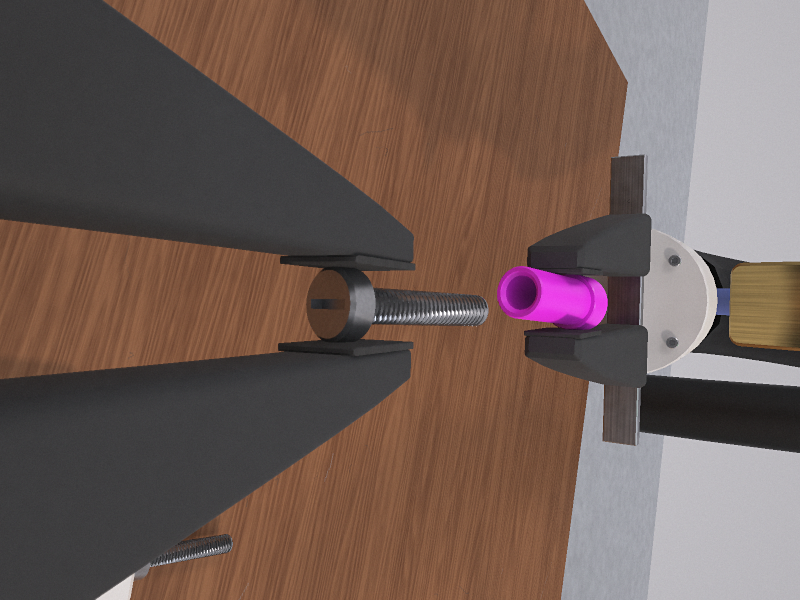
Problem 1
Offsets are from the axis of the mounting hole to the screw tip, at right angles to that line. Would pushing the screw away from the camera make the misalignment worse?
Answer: No

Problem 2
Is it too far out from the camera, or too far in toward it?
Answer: Too far in toward the camera, 1 mm.

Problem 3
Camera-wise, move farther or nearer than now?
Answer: Farther

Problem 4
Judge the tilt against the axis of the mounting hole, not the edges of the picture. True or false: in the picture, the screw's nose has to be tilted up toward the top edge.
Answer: False

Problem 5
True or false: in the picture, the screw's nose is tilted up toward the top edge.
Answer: True

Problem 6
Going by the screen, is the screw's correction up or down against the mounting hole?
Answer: The correction is up on the screen.

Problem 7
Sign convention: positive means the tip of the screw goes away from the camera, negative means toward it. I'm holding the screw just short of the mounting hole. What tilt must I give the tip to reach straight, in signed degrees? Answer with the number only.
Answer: 3
